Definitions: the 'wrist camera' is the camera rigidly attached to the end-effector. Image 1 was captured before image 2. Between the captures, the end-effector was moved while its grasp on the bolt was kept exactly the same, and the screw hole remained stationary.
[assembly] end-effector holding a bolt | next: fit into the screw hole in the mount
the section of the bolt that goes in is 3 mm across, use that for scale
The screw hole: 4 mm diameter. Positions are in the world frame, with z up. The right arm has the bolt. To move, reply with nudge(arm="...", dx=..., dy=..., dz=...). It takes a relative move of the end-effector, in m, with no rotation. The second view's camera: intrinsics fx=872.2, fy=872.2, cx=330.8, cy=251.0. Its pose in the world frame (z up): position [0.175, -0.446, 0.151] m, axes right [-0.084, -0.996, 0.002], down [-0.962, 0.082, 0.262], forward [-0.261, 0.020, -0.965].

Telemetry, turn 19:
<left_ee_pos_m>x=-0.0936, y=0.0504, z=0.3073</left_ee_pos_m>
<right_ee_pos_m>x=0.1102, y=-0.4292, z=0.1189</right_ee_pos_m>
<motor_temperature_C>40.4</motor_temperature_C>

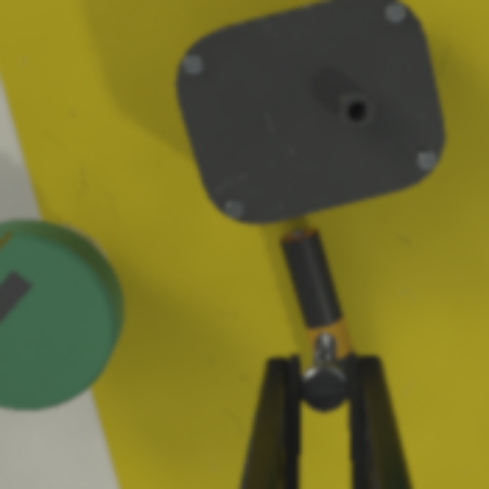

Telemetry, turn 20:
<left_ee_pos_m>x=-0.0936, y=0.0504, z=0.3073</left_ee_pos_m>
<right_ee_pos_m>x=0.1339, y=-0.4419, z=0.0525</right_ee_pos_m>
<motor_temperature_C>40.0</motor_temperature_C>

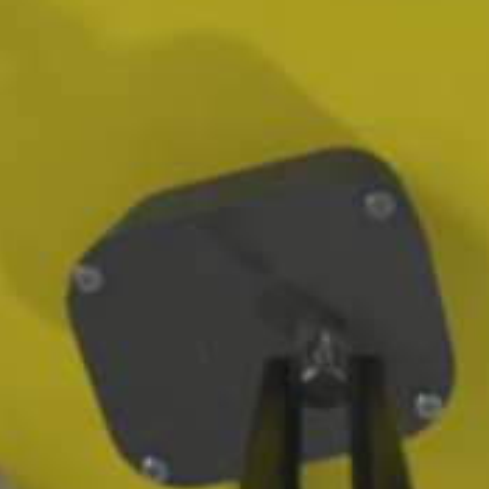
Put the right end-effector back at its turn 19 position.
nudge(arm="right", dx=-0.0237, dy=0.0127, dz=0.0664)

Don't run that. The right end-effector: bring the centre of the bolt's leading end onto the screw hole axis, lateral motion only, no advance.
nudge(arm="right", dx=-0.0028, dy=0.0005, dz=0.0000)

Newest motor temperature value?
40.0 C
